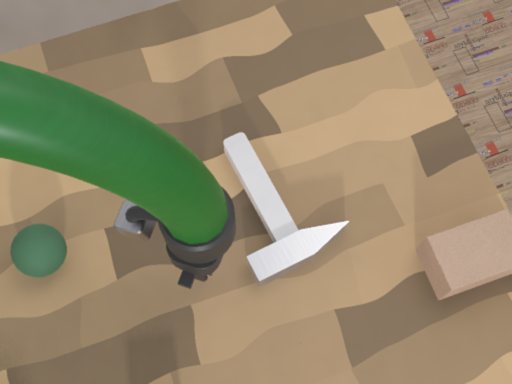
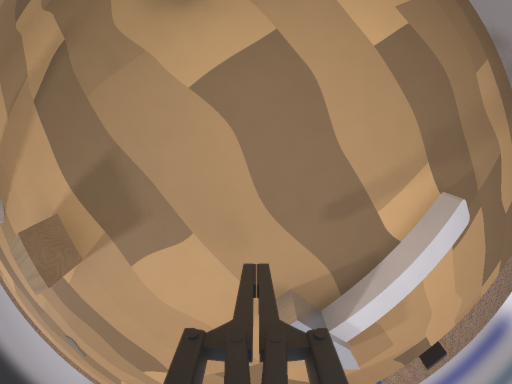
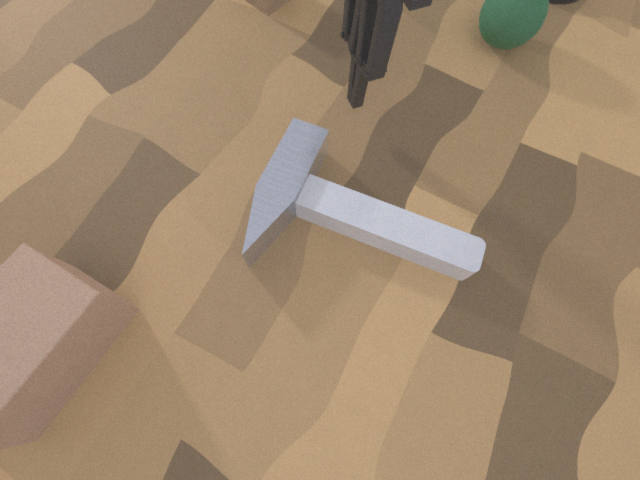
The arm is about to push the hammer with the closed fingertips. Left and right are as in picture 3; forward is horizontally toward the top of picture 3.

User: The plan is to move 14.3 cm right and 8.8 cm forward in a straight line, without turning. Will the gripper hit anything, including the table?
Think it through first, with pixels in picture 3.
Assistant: Path of the gripper's tip: (354, 101) to (497, 34)
Height above the table: 2.5 cm to 2.5 cm
After 15.7 cm, a finger hits the ball at (493, 25).
Answer: Yes.
